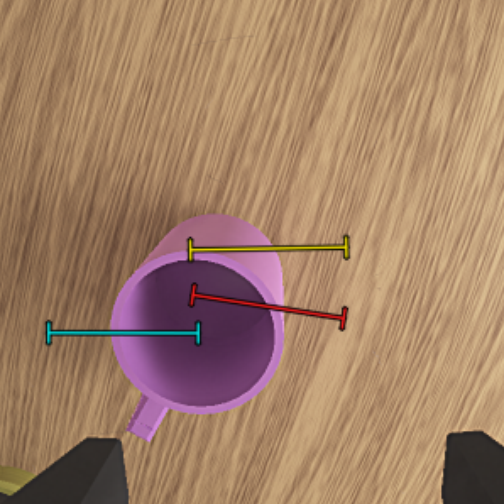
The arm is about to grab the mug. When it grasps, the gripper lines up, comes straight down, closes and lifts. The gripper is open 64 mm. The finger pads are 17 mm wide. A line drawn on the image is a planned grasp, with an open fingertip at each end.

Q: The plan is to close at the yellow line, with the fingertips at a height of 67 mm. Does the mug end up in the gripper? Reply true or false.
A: false
